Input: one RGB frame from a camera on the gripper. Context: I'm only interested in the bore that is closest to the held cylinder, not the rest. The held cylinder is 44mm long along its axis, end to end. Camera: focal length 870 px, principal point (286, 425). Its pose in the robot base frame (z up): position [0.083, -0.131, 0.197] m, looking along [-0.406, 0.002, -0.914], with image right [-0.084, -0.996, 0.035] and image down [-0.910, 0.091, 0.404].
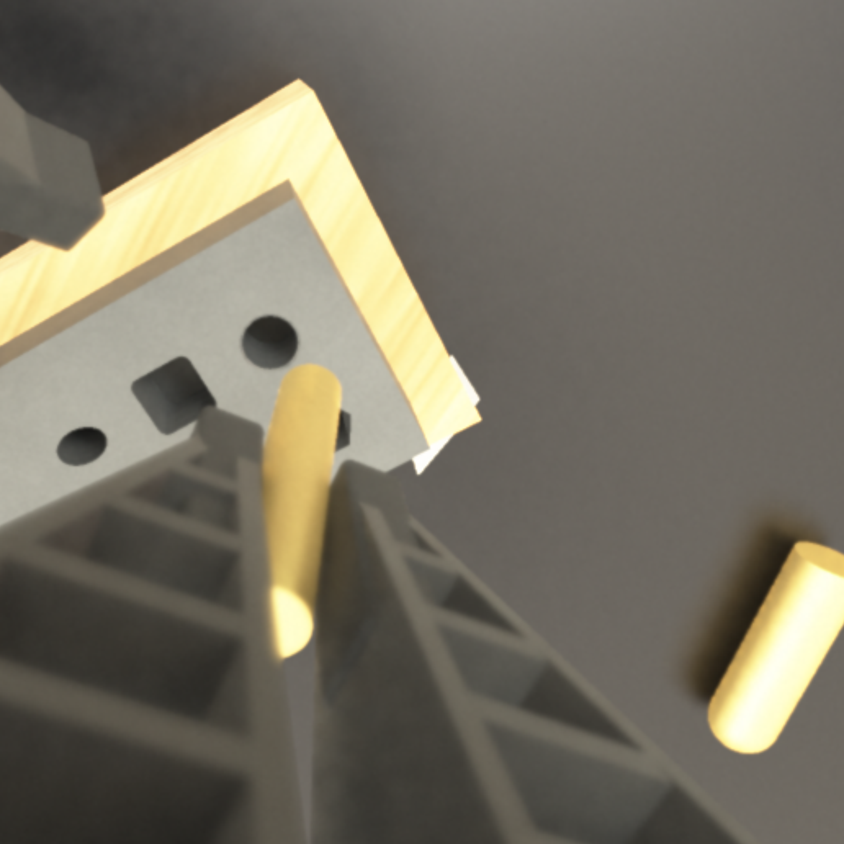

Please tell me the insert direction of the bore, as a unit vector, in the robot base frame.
[0.00, 0.00, -1.00]
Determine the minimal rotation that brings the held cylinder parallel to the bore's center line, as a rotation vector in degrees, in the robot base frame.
[9, 5, 0]
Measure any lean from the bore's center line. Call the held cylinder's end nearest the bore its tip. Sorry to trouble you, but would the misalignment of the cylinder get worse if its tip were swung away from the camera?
No
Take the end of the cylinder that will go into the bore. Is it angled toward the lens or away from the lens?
Toward the lens
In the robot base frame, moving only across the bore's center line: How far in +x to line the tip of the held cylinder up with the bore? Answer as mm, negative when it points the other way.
-1.5
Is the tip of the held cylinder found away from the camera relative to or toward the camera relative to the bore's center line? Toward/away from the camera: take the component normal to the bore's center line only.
toward
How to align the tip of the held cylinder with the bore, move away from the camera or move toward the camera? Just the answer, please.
away
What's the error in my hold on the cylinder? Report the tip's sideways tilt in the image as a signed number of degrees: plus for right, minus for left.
9°
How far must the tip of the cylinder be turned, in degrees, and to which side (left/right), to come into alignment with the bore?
9 degrees, left
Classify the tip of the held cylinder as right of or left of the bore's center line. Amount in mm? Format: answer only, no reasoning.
right, 4.9 mm
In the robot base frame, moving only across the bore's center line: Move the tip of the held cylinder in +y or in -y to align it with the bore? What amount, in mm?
+y, 4.9 mm
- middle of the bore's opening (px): (270, 343)
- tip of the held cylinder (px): (310, 392)
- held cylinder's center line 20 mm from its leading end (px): (294, 474)
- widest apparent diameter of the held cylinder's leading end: 62 px
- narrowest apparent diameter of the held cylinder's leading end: 55 px
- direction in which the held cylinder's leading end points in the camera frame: [0.11, -0.49, 0.87]
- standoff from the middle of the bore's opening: 25.5 mm
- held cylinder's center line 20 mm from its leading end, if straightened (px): (321, 460)
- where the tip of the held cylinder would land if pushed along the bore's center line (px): (300, 331)
